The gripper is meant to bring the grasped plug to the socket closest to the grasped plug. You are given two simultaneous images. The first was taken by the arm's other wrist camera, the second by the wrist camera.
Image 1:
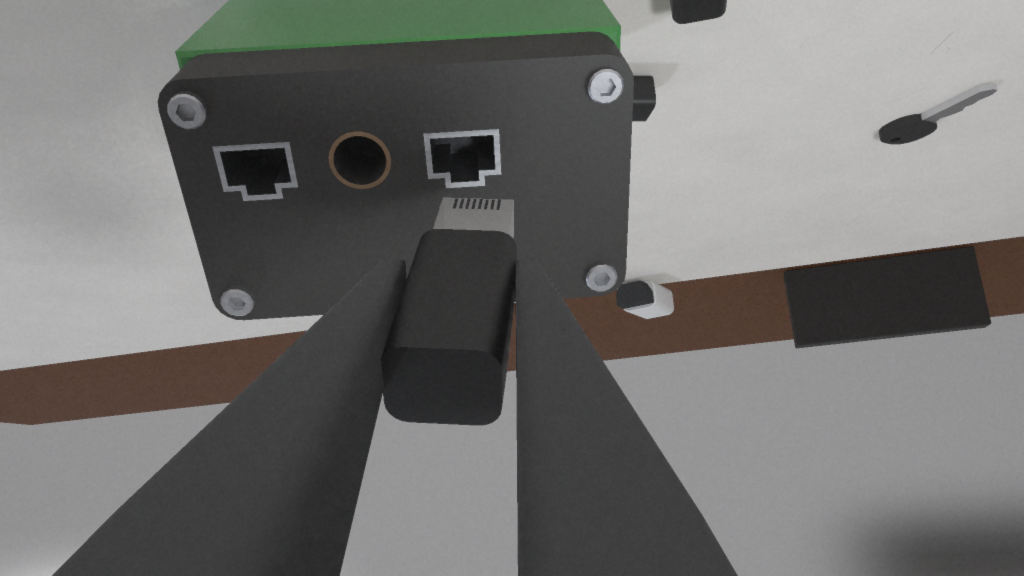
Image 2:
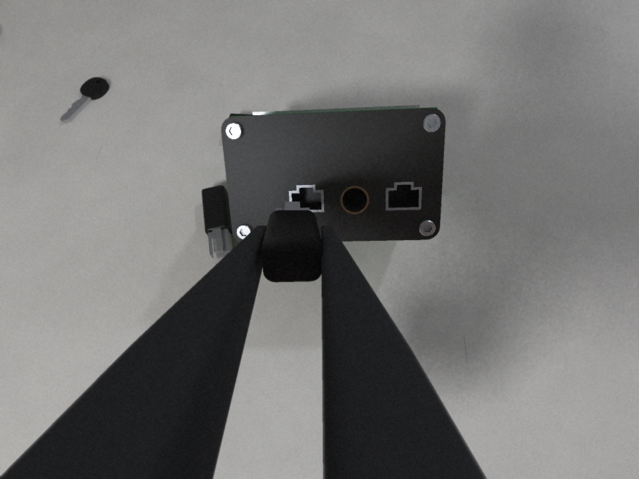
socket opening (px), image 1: (463, 154)
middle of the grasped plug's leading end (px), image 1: (478, 216)
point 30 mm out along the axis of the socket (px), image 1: (465, 226)
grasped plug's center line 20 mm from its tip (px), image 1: (465, 279)
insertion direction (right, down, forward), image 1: [-0.06, -0.53, 0.85]
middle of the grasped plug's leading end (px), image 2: (292, 216)
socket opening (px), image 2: (306, 201)
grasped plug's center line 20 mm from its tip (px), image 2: (292, 232)
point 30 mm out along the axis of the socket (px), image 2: (298, 219)
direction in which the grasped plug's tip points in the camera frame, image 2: [-0.07, -0.29, 0.96]
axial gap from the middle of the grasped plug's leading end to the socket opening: 26.6 mm
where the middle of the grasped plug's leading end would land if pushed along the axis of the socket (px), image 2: (301, 201)
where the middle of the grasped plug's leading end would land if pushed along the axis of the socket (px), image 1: (475, 153)

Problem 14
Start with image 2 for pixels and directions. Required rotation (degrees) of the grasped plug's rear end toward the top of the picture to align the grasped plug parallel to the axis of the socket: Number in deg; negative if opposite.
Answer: -1

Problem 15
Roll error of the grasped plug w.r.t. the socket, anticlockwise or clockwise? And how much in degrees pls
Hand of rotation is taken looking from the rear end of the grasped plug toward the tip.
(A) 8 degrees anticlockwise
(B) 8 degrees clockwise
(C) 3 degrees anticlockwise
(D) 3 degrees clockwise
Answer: D

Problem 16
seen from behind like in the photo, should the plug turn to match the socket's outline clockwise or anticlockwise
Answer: anticlockwise
